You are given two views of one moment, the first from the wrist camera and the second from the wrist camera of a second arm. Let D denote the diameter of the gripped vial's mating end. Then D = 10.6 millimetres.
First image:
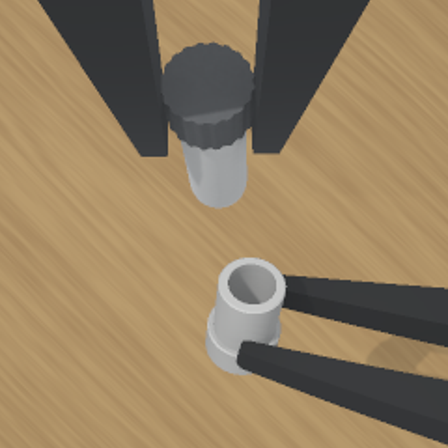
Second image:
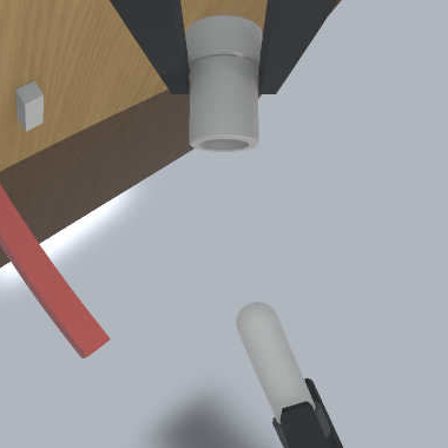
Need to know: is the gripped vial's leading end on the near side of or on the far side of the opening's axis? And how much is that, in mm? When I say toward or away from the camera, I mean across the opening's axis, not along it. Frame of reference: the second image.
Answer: Far side, 9.7 mm
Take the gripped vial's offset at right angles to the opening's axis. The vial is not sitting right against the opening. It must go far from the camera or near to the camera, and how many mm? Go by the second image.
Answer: Near to the camera, by 9.7 mm.
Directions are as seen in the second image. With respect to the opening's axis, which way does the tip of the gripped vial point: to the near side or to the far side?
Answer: Near side
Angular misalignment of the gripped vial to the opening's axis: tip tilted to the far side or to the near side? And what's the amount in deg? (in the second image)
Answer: Near side, 3°
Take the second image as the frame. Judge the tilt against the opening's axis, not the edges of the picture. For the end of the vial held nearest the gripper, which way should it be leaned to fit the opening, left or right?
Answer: left
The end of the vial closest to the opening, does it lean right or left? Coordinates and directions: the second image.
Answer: It leans left.
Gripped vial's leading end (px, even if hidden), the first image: [219, 189]
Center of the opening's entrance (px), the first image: [252, 283]
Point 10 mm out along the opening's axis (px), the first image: [257, 259]
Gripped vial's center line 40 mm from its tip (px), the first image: [207, 87]
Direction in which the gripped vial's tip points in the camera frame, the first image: [0.06, 0.31, 0.95]
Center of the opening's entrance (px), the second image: [224, 145]
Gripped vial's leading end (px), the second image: [249, 304]
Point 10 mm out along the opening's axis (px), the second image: [224, 187]
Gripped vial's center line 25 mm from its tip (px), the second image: [285, 388]
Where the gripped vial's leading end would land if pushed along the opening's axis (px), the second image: [248, 153]
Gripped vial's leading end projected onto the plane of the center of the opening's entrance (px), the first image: [208, 298]
